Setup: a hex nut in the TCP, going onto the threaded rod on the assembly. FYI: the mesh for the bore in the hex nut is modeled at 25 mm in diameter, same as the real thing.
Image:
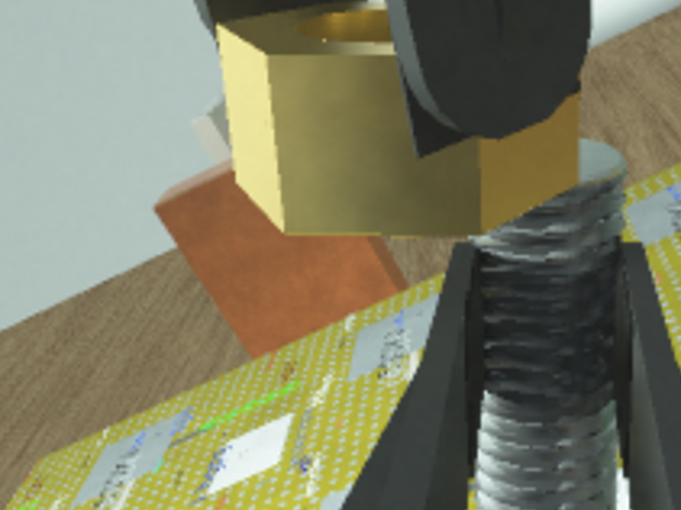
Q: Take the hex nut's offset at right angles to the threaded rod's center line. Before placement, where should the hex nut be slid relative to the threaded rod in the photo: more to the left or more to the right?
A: It should be slid more to the right.
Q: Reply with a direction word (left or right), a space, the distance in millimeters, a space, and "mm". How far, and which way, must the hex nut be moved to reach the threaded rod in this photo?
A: right 19.0 mm
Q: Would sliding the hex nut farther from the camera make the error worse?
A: No
